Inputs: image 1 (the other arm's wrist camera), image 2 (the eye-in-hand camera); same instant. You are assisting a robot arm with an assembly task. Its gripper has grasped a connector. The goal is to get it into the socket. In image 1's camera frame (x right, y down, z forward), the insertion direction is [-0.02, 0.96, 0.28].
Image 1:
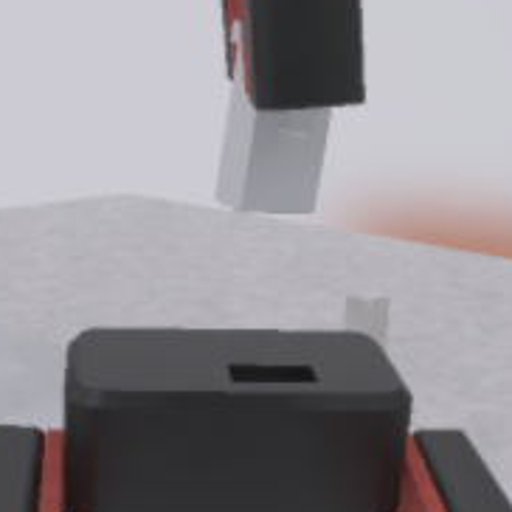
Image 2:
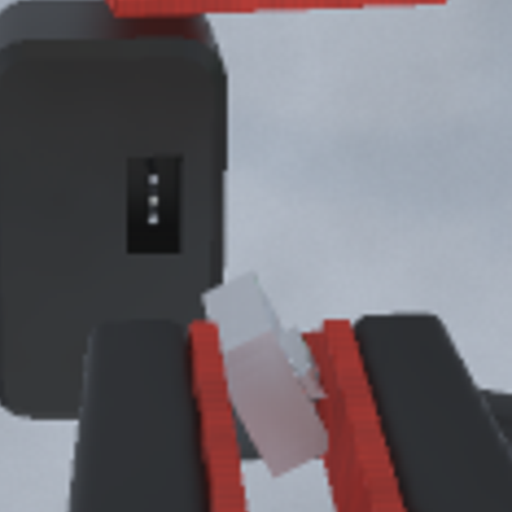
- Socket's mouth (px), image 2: (154, 205)
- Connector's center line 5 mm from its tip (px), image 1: (272, 158)
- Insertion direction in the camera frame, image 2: [-0.01, -0.27, 0.96]
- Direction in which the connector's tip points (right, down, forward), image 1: [-0.14, 0.96, 0.25]
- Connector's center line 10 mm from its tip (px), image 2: (263, 369)
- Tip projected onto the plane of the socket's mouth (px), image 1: (252, 398)
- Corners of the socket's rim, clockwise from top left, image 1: (226, 364), (310, 365), (318, 382), (231, 381)
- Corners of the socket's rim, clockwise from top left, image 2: (127, 156), (182, 155), (181, 253), (127, 254)
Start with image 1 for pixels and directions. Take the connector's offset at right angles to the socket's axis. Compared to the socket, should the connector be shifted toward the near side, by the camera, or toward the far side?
Toward the far side, 7 mm.
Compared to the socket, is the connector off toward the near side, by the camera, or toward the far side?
Toward the near side, 7 mm.
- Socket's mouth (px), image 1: (272, 373)
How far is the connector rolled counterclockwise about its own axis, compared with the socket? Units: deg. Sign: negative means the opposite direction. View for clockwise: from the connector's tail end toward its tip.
28
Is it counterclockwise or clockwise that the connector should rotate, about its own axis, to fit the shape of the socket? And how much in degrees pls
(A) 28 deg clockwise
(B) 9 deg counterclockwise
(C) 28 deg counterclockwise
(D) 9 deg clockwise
A
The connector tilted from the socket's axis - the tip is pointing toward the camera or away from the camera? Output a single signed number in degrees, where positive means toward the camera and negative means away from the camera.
3
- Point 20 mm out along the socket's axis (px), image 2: (168, 294)
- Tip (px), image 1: (264, 208)
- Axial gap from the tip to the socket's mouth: 20 mm
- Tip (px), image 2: (252, 327)
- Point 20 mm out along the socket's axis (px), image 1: (284, 194)
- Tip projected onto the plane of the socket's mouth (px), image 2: (228, 235)
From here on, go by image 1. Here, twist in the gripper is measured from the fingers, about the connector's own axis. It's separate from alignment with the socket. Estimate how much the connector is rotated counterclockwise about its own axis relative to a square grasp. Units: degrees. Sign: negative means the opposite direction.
27
